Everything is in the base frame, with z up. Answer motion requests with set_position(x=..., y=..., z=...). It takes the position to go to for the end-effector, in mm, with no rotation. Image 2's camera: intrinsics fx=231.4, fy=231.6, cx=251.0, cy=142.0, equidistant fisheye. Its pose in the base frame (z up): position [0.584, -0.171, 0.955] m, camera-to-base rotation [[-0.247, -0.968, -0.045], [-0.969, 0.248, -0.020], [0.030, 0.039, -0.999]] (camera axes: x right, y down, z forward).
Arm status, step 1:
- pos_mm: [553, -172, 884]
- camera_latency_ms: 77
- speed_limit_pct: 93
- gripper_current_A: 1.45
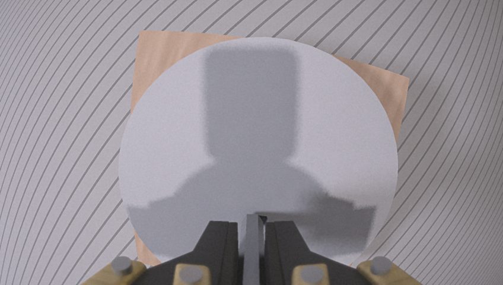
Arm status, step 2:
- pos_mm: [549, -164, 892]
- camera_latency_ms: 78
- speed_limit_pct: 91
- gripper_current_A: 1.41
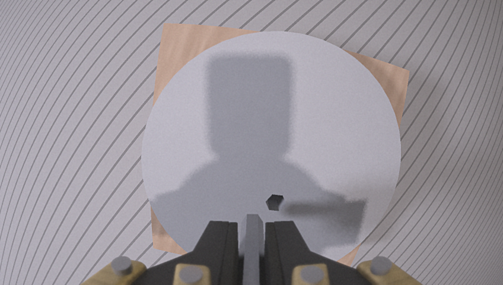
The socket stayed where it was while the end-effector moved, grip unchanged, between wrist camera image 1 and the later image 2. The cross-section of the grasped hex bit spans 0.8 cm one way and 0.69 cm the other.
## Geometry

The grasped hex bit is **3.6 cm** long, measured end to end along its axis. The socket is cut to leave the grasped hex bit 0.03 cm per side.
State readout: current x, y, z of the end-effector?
[549, -164, 892]

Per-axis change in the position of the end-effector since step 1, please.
[-4, 8, 8]

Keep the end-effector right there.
set_position(x=549, y=-164, z=892)
